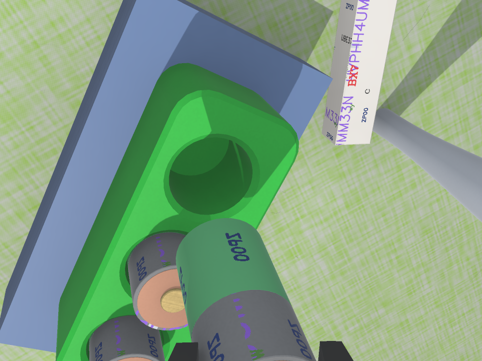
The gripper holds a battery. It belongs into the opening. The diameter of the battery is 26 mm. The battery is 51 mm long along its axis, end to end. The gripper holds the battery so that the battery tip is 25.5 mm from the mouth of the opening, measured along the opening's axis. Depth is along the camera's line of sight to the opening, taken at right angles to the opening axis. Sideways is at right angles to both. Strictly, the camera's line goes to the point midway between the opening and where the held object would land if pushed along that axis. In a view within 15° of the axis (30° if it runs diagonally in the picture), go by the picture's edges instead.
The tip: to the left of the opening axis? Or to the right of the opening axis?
left
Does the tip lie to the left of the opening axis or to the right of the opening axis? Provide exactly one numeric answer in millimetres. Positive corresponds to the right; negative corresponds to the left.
-7.6
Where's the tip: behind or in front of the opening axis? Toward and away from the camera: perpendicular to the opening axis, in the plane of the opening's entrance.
behind
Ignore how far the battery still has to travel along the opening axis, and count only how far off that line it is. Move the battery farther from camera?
No
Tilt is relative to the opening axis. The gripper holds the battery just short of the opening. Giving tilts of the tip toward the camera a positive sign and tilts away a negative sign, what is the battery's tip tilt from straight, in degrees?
+3°
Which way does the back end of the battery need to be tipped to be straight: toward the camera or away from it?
The back end needs to be tipped toward the camera.
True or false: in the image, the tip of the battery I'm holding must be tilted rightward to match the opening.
False
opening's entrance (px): (212, 180)
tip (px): (220, 254)
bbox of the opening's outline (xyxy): [169, 139, 254, 217]
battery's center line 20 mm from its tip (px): (235, 301)
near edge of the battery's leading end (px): (204, 221)
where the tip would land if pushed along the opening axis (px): (202, 212)
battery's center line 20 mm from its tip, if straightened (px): (238, 296)
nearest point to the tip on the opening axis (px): (232, 218)
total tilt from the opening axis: 5 deg
